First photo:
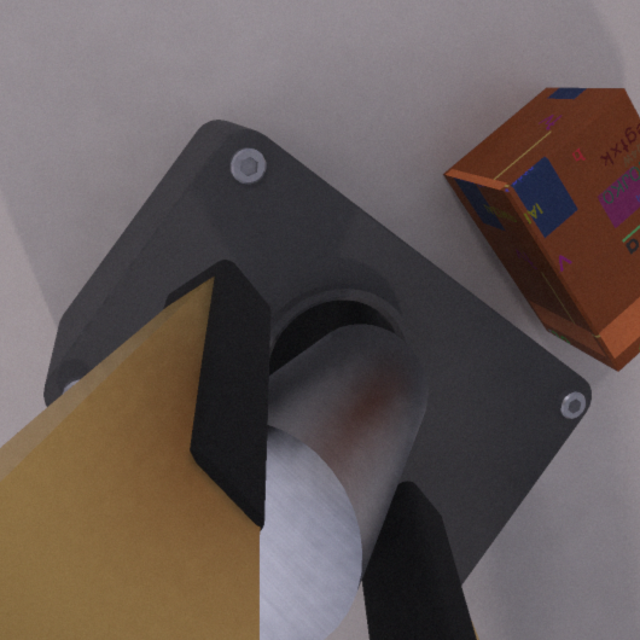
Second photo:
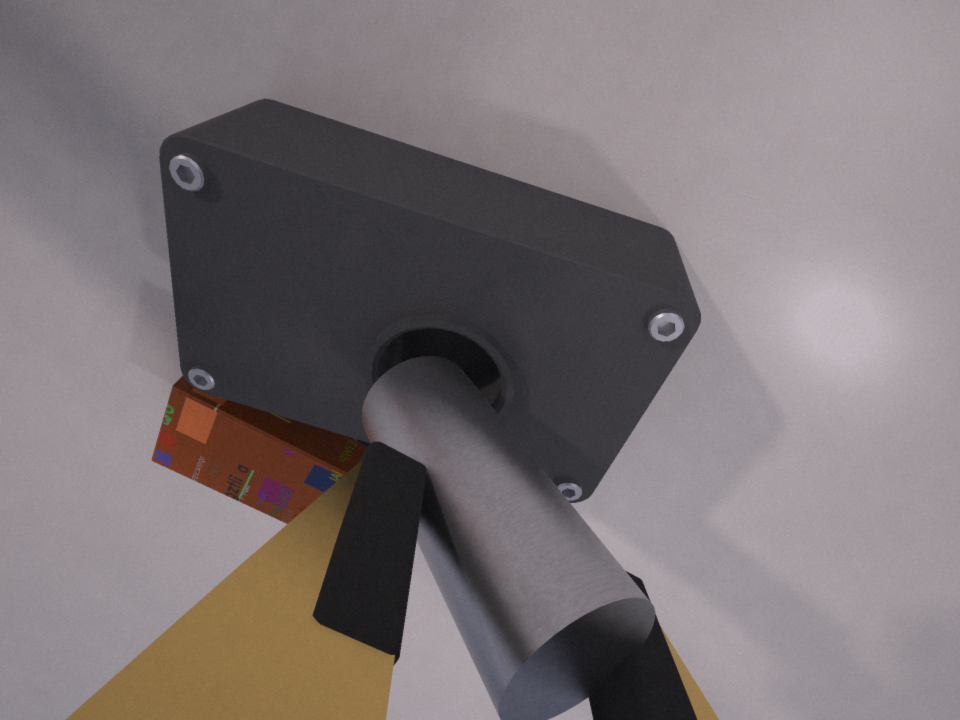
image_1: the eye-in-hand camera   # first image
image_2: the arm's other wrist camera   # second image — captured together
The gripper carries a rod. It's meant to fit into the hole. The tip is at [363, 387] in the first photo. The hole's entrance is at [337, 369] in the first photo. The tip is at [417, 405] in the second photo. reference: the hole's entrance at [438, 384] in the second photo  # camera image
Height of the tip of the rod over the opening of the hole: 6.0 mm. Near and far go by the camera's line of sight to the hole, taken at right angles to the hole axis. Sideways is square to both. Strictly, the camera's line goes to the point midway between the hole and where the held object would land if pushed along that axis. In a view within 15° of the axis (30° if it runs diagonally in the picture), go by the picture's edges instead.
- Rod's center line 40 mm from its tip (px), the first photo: [283, 490]
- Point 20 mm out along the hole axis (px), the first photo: [385, 430]
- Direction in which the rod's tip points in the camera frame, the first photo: [0.31, 0.01, 0.95]
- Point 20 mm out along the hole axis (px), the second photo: [411, 464]
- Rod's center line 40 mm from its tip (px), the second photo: [533, 589]
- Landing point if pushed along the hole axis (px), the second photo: [425, 384]
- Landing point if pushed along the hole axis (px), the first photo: [350, 371]

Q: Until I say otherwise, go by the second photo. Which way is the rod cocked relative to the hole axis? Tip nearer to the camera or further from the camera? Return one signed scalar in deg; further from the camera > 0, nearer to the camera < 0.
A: +14

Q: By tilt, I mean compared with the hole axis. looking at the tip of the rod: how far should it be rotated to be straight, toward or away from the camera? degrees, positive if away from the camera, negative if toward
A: -14°

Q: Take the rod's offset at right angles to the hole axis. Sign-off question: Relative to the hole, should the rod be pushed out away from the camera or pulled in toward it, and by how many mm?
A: In toward the camera, 1.0 mm

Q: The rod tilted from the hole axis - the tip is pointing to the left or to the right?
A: Left

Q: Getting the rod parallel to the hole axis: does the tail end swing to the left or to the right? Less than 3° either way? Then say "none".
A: Left

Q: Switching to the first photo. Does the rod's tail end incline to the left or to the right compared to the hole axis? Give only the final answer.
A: Left

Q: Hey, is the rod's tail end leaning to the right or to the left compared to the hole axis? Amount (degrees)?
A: Left, 19°
